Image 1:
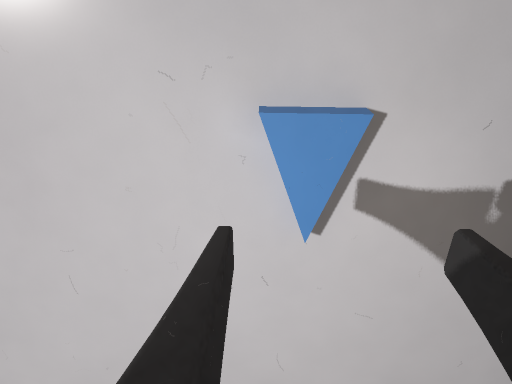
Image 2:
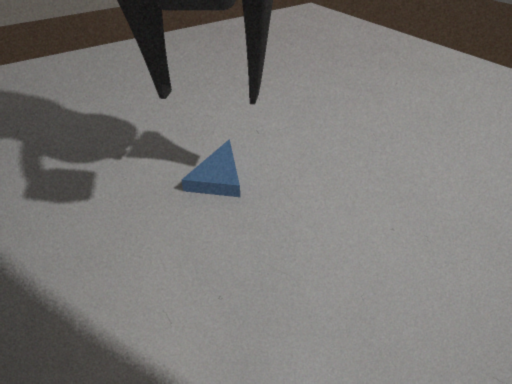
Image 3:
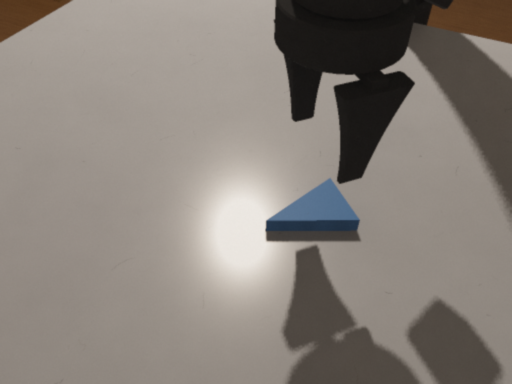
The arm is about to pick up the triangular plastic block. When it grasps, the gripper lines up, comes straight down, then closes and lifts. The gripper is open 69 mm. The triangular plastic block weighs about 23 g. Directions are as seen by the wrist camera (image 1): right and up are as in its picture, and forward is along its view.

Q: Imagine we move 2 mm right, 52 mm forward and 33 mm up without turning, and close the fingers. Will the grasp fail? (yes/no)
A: yes

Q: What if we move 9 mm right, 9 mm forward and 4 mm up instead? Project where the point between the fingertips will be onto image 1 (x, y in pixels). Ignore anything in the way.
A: (358, 231)

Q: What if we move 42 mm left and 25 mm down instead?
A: (209, 327)

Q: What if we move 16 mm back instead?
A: (354, 257)

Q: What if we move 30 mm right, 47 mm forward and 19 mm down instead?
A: (379, 273)

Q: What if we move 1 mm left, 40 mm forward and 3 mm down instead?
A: (314, 241)

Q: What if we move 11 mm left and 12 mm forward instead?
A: (302, 243)

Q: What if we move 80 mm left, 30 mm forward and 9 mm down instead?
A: (127, 258)

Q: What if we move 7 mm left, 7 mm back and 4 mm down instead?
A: (322, 266)
